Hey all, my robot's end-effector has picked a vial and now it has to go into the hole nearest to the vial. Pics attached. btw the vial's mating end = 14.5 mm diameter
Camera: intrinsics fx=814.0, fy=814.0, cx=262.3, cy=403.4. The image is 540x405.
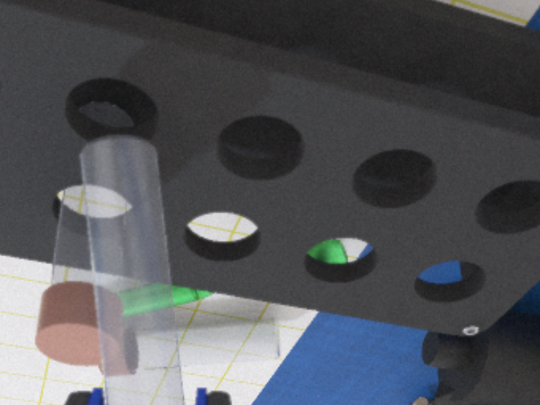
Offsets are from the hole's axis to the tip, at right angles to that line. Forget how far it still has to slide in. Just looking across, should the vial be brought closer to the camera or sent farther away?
closer
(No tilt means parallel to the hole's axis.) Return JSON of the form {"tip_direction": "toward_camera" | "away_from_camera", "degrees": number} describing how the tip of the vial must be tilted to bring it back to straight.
{"tip_direction": "away_from_camera", "degrees": 19.2}
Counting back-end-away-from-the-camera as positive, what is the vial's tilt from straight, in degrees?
19.2 degrees
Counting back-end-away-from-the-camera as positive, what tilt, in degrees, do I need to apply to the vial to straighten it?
-19.2 degrees
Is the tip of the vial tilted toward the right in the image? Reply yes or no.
no
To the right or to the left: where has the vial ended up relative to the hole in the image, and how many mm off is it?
To the right, 2 mm
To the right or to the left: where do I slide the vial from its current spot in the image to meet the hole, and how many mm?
To the left, 2 mm
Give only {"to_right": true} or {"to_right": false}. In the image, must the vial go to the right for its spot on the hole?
{"to_right": false}
